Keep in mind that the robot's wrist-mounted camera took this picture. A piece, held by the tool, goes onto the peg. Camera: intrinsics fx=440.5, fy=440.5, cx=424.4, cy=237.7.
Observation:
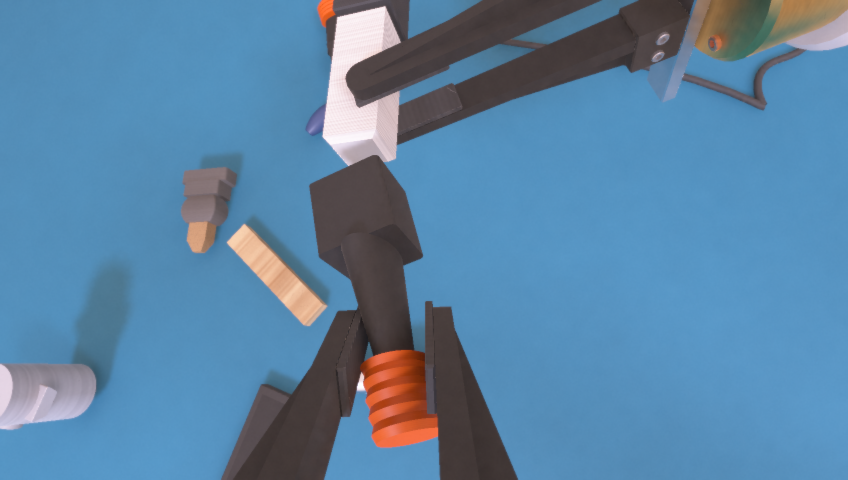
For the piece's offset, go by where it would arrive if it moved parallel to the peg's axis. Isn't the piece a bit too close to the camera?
Yes
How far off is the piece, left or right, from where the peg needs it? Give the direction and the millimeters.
0.8 mm right
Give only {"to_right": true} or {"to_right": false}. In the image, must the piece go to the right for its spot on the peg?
{"to_right": false}
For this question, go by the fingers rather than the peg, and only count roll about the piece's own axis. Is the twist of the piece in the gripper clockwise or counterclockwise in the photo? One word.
counterclockwise
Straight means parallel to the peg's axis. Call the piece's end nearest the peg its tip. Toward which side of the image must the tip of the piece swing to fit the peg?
Right
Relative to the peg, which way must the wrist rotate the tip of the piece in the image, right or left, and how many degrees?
Right, 13.1 degrees
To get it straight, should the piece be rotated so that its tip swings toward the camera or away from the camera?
Toward the camera
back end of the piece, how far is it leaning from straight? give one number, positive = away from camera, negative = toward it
-13.6°
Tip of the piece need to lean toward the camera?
Yes
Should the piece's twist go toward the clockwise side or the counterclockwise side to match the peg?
clockwise
